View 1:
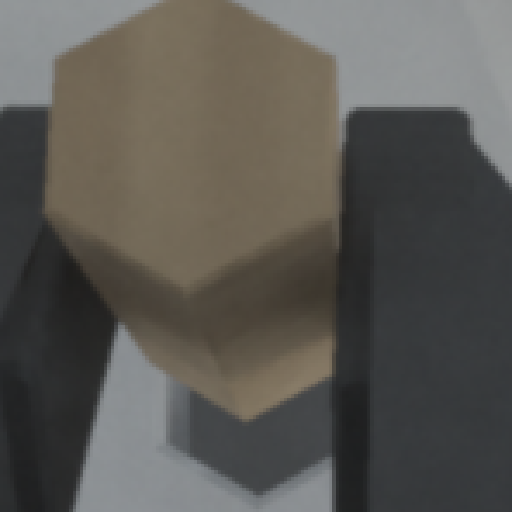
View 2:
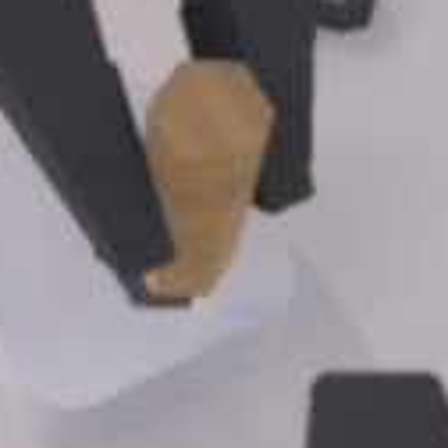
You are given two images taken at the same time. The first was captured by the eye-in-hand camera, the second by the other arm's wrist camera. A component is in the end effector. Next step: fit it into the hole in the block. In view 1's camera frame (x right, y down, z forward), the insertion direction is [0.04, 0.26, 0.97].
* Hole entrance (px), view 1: [259, 387]
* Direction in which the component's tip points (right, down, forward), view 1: [0.04, 0.26, 0.97]
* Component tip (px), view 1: [249, 310]
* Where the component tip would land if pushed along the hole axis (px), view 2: [175, 282]
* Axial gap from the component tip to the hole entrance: 10.2 mm
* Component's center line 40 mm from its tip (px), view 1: [194, 147]
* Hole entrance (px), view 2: [162, 262]
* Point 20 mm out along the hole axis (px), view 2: [173, 202]
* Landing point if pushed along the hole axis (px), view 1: [258, 337]
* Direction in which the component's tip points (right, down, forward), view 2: [0.02, 0.33, 0.94]

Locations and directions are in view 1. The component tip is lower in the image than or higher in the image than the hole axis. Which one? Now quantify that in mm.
Higher, 4.2 mm

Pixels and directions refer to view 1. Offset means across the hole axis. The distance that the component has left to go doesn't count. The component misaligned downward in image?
No

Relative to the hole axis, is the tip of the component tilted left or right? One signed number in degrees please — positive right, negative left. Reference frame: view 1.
0
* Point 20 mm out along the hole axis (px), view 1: [240, 339]
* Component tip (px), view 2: [181, 253]

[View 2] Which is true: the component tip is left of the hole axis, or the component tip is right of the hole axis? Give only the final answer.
Right

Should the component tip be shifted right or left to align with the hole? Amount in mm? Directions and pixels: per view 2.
Left, 2.7 mm
